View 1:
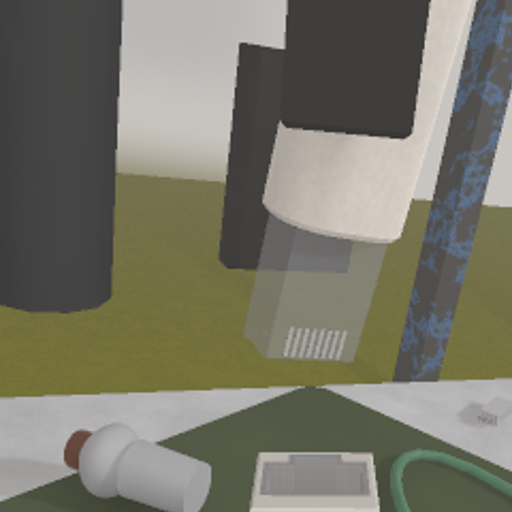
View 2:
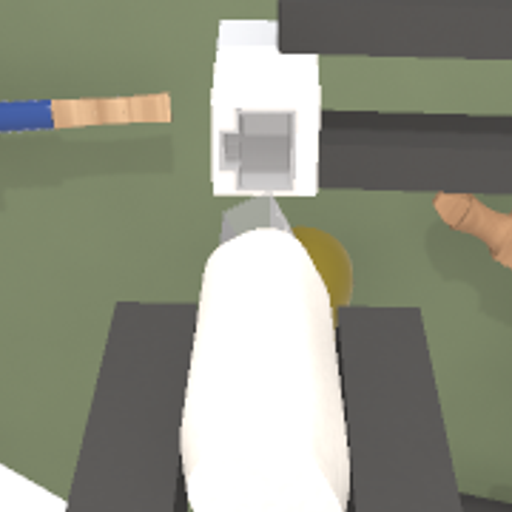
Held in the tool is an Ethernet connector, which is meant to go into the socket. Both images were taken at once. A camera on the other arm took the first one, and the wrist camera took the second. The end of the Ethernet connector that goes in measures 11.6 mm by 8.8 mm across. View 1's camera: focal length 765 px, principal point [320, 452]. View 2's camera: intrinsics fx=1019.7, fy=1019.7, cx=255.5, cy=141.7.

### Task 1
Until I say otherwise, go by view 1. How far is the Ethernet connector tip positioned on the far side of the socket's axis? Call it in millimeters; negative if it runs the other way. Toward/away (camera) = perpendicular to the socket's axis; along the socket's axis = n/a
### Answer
-0.5
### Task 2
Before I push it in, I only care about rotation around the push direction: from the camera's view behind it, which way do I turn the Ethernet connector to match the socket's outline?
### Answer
Clockwise
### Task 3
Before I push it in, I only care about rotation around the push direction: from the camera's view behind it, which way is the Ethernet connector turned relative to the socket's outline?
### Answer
Counterclockwise
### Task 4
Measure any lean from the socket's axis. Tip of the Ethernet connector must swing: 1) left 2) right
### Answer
2
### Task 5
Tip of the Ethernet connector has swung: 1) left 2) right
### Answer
1
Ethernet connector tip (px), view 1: [298, 349]
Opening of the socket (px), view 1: [315, 478]
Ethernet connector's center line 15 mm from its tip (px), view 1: [330, 223]
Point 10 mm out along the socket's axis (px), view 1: [315, 407]
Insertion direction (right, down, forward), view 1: [-0.01, 0.88, 0.47]
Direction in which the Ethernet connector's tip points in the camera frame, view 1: [-0.25, 0.86, 0.45]
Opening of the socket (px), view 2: [265, 151]
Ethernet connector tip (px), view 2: [267, 238]
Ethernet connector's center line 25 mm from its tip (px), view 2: [266, 330]
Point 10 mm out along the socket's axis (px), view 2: [264, 190]
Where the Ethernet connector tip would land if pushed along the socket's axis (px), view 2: [268, 164]
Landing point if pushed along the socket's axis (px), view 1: [298, 480]
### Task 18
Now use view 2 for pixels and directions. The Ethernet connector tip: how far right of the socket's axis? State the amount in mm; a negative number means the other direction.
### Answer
0.5
